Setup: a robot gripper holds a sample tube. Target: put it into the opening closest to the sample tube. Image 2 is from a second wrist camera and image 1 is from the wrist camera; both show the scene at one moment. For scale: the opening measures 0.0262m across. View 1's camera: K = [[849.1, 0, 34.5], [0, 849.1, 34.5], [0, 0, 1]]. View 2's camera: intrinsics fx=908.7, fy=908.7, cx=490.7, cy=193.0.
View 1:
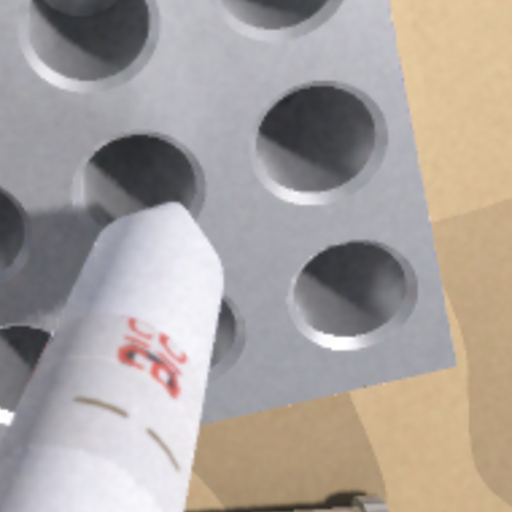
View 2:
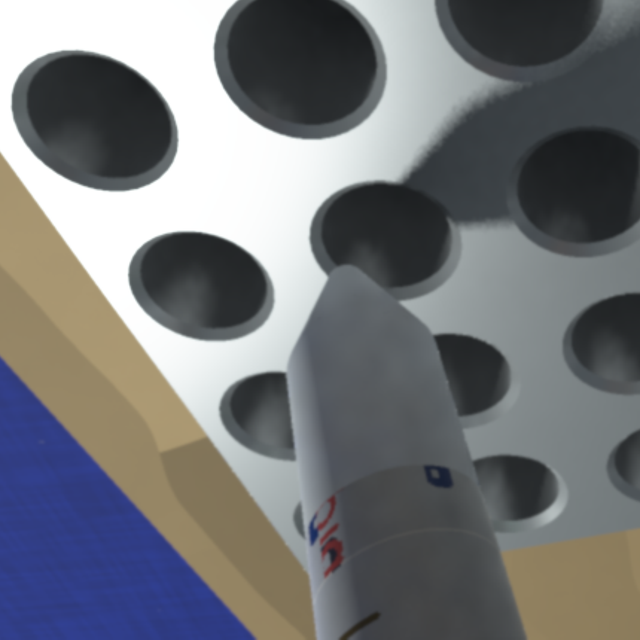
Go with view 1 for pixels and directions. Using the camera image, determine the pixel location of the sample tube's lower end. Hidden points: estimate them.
(173, 215)
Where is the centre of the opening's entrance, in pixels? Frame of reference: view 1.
(138, 191)
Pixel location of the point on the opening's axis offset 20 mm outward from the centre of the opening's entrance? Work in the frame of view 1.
(148, 240)
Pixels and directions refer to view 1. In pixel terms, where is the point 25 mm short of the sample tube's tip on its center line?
(153, 279)
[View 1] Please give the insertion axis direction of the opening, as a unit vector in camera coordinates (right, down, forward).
[0.02, -0.32, 0.95]
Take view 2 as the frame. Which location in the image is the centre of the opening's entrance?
(385, 243)
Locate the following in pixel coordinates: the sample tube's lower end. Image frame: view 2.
(345, 278)
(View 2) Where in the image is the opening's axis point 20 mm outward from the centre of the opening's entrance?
(372, 312)
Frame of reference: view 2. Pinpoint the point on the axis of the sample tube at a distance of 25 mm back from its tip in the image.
(365, 373)
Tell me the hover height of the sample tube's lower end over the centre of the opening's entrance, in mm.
10.5 mm
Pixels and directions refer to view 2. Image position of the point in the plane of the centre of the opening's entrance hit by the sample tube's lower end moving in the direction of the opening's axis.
(353, 243)
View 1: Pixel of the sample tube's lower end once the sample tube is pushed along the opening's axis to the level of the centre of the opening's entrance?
(167, 191)
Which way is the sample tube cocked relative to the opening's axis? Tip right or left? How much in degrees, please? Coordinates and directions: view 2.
left, 16°
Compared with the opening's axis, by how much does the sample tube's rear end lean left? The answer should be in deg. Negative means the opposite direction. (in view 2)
-16
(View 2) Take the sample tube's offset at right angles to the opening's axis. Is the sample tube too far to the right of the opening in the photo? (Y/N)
N
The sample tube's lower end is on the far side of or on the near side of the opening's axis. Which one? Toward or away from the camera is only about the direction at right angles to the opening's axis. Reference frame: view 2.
far side
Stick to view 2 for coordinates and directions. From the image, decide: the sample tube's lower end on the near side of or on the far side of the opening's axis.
far side
